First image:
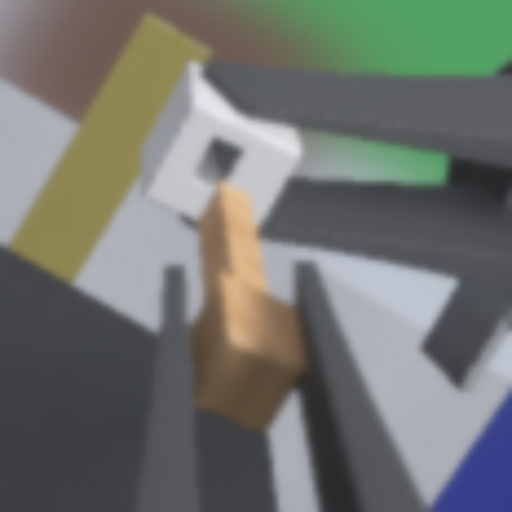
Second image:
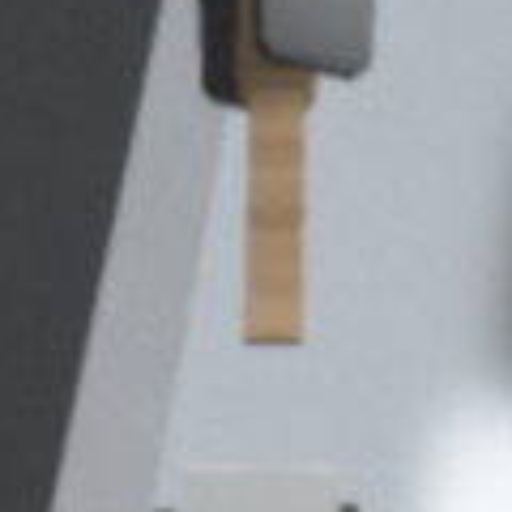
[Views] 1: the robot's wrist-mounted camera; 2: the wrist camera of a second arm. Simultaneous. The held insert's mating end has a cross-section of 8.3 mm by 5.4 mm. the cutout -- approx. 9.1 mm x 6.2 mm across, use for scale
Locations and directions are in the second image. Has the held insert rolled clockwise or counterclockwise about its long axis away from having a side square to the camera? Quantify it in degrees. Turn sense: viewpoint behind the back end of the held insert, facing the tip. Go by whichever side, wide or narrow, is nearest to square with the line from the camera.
Unclear from this view: somewhere between 7° clockwise and 27° counterclockwise. A closer look or another angle would help.
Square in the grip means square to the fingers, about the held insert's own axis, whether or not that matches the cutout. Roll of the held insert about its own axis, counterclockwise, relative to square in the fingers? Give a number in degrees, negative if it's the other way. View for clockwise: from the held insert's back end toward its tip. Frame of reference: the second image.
-29
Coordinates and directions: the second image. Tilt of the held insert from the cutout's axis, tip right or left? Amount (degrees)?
0°
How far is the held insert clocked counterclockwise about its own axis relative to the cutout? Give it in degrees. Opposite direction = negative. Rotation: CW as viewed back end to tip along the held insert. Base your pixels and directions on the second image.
0
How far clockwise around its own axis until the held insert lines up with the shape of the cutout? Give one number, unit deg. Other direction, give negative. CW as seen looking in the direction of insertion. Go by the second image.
0
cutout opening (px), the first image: [217, 164]
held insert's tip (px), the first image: [222, 208]
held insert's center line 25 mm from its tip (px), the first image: [232, 277]
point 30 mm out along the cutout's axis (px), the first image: [226, 236]
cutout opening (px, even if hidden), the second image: [271, 475]
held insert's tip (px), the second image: [273, 341]
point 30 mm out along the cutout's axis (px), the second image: [273, 269]
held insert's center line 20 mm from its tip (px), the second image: [275, 208]
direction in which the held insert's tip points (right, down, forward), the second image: [-0.02, 0.98, -0.18]
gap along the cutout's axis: 19.2 mm
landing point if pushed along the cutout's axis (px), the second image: [271, 475]
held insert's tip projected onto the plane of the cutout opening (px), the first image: [217, 164]
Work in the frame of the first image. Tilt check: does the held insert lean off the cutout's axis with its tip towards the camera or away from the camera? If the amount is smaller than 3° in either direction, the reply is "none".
none
